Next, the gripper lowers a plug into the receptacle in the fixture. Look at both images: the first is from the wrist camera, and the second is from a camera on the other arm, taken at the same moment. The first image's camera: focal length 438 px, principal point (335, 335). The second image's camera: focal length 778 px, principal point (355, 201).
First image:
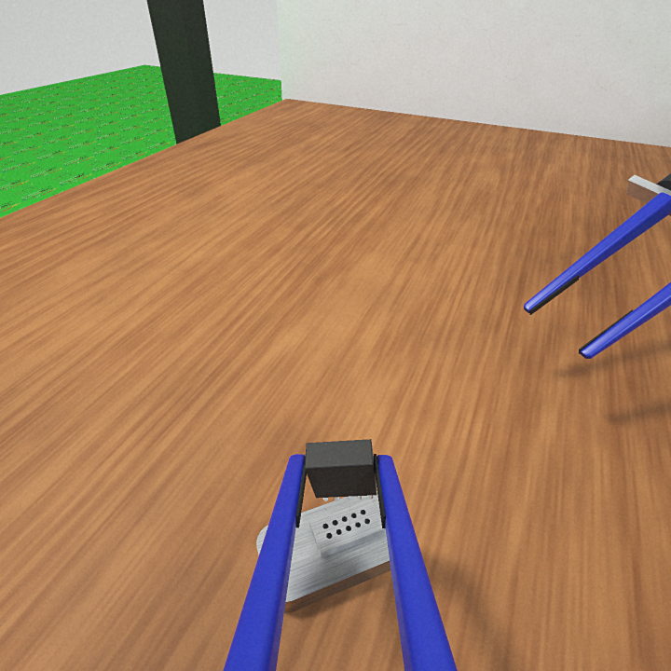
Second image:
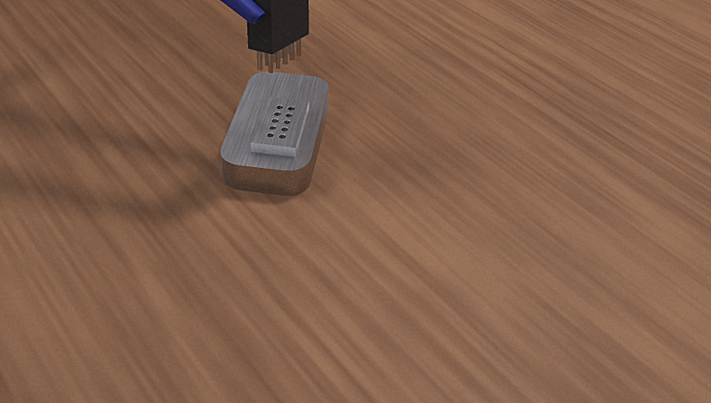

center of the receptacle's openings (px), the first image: (346, 523)
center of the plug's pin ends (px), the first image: (348, 492)
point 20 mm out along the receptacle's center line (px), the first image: (347, 502)
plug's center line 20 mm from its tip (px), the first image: (343, 472)
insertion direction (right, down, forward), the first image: [-0.02, 0.76, 0.64]
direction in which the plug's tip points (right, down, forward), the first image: [0.13, 0.68, 0.72]
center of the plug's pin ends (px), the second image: (279, 62)
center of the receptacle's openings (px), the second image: (280, 121)
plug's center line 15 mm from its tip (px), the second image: (278, 26)
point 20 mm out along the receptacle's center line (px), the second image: (280, 81)
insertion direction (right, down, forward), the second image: [-0.05, 0.74, 0.67]
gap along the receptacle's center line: 28.8 mm
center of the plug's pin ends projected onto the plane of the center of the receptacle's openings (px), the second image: (280, 120)
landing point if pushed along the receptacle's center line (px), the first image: (346, 523)

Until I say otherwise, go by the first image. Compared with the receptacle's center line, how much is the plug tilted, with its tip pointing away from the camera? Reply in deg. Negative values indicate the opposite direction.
7

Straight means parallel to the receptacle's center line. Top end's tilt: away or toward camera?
toward

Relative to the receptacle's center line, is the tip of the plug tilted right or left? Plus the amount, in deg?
8 degrees right

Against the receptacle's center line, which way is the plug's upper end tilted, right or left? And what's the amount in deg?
8 degrees left

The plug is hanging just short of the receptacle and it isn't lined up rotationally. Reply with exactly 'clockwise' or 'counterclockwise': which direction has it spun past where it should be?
clockwise

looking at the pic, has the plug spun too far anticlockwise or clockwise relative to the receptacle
clockwise
